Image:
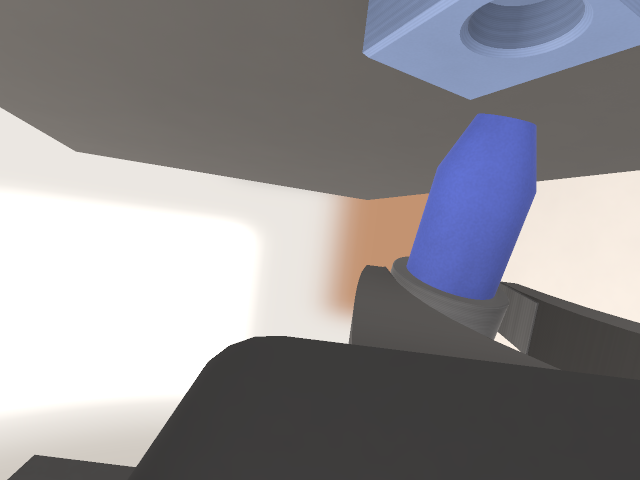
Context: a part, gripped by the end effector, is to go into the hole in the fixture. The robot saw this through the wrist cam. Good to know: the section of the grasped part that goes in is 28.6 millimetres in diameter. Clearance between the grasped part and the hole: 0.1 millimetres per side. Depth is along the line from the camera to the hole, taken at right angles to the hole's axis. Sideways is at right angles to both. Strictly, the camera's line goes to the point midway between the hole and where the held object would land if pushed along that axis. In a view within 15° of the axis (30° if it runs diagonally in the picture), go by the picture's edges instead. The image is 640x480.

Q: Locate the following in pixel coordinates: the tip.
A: (505, 120)
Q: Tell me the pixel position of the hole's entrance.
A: (521, 29)
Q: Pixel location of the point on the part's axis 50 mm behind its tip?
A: (450, 276)
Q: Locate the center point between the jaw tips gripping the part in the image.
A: (436, 294)
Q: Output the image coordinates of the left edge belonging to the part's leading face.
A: (477, 114)
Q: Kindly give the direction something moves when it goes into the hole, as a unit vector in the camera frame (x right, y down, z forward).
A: [0.12, -0.99, -0.01]
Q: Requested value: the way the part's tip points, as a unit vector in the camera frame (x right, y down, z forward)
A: [0.22, -0.93, -0.29]
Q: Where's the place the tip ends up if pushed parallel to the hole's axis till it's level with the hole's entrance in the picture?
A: (517, 33)
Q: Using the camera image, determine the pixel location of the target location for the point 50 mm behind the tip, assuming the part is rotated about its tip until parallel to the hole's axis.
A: (483, 291)
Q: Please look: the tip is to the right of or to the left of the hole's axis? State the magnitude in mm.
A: left, 1 mm
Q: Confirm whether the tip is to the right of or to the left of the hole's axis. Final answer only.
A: left
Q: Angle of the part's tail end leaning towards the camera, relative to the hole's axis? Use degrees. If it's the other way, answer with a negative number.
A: -12
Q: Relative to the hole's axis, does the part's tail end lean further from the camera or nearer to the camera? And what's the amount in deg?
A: further, 12°
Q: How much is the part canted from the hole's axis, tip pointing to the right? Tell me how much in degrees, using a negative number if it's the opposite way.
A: 12
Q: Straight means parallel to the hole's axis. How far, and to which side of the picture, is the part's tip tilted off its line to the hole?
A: 12° to the right
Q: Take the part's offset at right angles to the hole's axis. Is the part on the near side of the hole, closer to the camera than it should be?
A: No
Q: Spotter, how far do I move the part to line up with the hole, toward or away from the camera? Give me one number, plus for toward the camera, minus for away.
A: +2 mm
